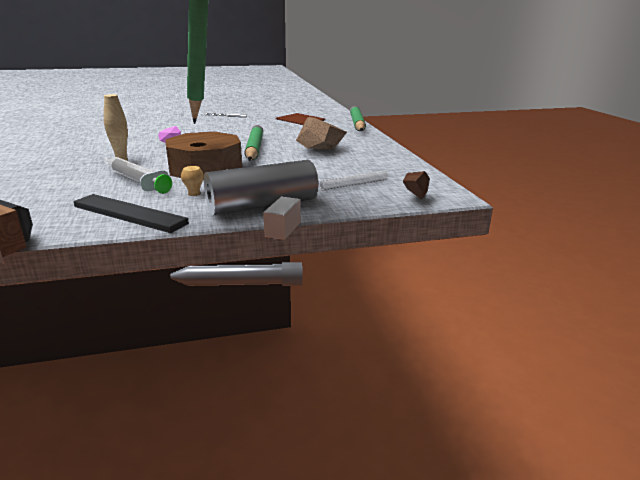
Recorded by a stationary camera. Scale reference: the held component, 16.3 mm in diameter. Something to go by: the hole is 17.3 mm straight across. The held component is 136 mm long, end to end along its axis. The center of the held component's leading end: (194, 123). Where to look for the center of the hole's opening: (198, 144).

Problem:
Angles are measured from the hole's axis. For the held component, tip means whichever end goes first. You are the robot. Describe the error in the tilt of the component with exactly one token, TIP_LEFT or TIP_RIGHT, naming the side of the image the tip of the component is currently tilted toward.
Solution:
TIP_LEFT

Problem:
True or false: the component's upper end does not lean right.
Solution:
false

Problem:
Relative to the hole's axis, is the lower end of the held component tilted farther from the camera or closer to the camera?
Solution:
Farther

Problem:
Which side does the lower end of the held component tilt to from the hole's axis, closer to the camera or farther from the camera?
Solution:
Farther

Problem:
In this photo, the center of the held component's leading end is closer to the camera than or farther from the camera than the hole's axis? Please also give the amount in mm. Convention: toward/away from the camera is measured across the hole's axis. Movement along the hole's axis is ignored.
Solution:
Unclear from this view: somewhere between 11.0 mm closer and 6.0 mm farther. I'd look again from closer, or from another side.
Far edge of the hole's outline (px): (198, 142)
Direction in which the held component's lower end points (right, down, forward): [-0.19, 0.77, 0.61]
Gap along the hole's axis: 22.7 mm
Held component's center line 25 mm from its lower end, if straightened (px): (191, 98)
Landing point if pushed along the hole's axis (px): (196, 145)
